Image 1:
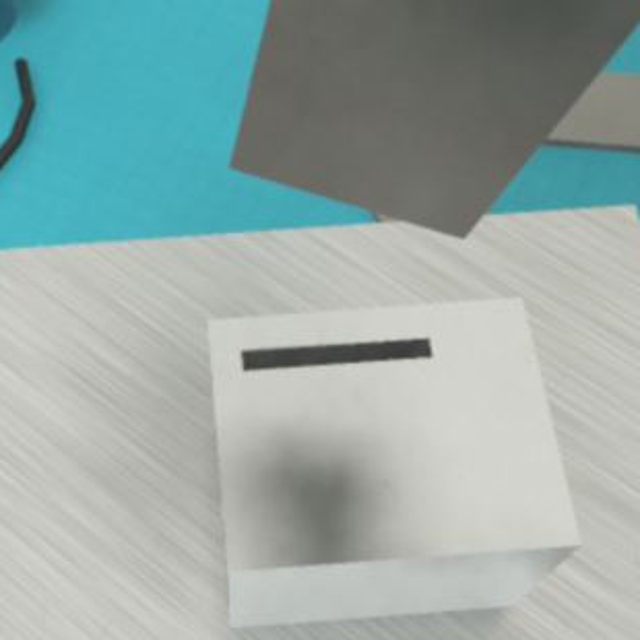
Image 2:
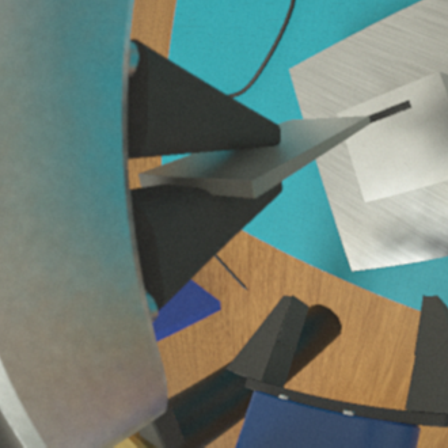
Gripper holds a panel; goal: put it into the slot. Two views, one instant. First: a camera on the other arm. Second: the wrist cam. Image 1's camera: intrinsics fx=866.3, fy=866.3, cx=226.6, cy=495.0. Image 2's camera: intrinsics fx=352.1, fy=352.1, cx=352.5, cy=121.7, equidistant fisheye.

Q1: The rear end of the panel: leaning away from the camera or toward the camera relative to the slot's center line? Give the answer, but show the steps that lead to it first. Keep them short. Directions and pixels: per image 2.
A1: Tip at (328, 121)
50 mm back along its center line: (256, 153)
If it were straight, that would be at (227, 130)
The difference has a component of 23.1 px toward the camera
At about 2.51 px/mm, that's 23.1 / 2.51 = 9.2 mm
Its rear end leans asin(9.2 / 50) = 11° that way, so its tip points away from the camera
=> toward

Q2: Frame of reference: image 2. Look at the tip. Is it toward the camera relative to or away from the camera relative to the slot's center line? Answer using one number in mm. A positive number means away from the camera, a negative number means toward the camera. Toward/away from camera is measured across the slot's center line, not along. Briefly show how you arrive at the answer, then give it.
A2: Image 2: tip at (328, 121), slot at (379, 115)
Image 1: tip at (349, 195), slot at (337, 353)
Let g be the gap along the axis, d the offset away from image 2's camera, and s the offset downward in image 2
s ≈ 0.9 mm
In image 2 it looks 19.6 mm out along the axis: 0.42 g + 0.91 d - 0.01 s = 19.6
In image 1 it looks 20.8 mm out along the axis: 0.53 g - 0.02 d - 0.85 s = 20.8
Solving: g = 40.8 mm, d = 2.7 mm
=> 2.7

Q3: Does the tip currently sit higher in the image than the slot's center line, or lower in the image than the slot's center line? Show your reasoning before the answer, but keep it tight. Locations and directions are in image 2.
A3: Tip at (328, 121), slot at (379, 115)
Gap along the axis ≈ 40.9 mm
Pushed straight in, it lands at (375, 117)
Its miss has a component of 1.9 px down in the image
Scale that way ≈ 2.07 px/mm
Offset = 1.9 / 2.07 = 0.9 mm
=> lower

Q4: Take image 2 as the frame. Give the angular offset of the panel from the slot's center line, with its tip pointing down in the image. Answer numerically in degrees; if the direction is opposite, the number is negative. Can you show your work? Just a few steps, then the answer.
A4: Tip at (328, 121)
50 mm back along its center line: (256, 153)
If it were straight, that would be at (227, 130)
The difference has a component of 24.7 px down in the image
At about 3.79 px/mm, that's 24.7 / 3.79 = 6.5 mm
Its rear end leans asin(6.5 / 50) = 7° that way, so its tip points up in the image
=> -7

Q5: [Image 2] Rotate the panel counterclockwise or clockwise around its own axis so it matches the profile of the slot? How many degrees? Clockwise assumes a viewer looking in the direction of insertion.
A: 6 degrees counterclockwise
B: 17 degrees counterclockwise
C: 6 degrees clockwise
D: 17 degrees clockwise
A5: B

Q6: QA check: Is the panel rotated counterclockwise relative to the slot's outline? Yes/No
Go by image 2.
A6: No
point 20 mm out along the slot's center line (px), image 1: (350, 286)
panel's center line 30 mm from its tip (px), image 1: (433, 30)
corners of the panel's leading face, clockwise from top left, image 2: (290, 119), (369, 115), (370, 124), (291, 127)
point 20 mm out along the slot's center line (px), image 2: (359, 117)
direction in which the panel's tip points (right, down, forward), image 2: [0.31, -0.16, 0.94]
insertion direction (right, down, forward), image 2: [0.49, -0.05, 0.87]
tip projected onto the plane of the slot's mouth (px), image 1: (322, 355)

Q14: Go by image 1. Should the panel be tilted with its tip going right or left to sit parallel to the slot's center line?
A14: right

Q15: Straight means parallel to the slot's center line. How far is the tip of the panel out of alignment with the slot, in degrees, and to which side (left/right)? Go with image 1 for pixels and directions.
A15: 11 degrees, left
